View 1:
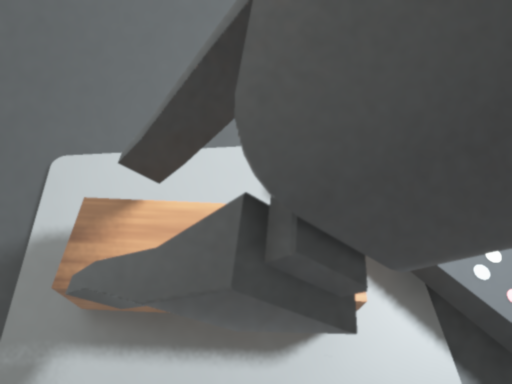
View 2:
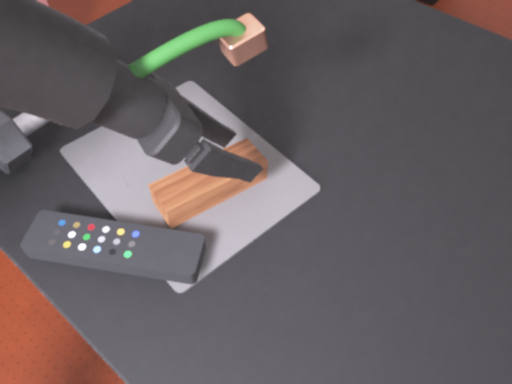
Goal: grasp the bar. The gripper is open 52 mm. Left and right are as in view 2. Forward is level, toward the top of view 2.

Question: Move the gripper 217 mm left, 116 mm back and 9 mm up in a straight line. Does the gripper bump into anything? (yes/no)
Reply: no
